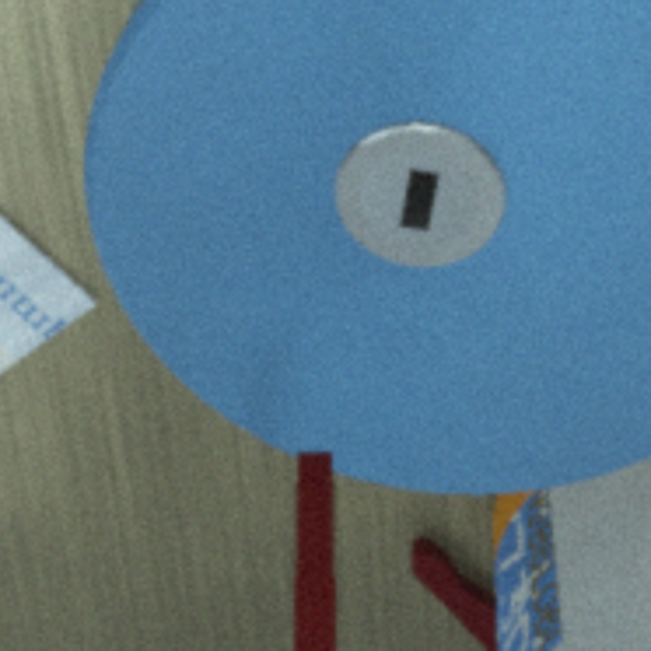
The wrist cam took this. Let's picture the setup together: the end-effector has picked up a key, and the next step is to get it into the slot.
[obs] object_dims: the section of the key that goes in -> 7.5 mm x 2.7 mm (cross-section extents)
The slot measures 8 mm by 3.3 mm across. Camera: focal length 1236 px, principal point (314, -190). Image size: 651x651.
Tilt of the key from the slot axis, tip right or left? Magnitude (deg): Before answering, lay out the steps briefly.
Tip at (315, 462)
10 mm back along its center line: (315, 571)
If it were straight, that would be at (301, 579)
The difference has a component of 13.3 px right
At about 13.92 px/mm, that's 13.3 / 13.92 = 1.0 mm
Its tail end leans asin(1.0 / 10) = 6° that way, so its tip points left
So: left, 6°
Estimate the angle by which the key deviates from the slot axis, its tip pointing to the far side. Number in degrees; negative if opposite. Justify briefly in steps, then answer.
If it were straight, the key would be seen about 48° from end-on
It's seen about 44° from end-on
Its tail end leans 48 - 44 = 4° to the near side, so its tip points to the far side
So: 4
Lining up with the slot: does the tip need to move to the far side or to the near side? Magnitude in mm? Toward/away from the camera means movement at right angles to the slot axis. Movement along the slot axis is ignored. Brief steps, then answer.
Tip at (315, 462), slot at (419, 199)
Gap along the axis ≈ 42.5 mm
Pushed straight in, it lands at (352, 143)
Its miss has a component of 49.7 px to the near side
Scale that way ≈ 7.43 px/mm
Offset = 49.7 / 7.43 = 6.7 mm
So: far side, 6.7 mm
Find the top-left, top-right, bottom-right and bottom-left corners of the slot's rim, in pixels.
(410, 168), (439, 173), (428, 231), (399, 226)
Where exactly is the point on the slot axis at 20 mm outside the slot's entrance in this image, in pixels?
(415, 330)
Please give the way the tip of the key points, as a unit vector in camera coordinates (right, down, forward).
[0.00, -0.27, 0.96]
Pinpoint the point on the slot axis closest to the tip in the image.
(408, 535)
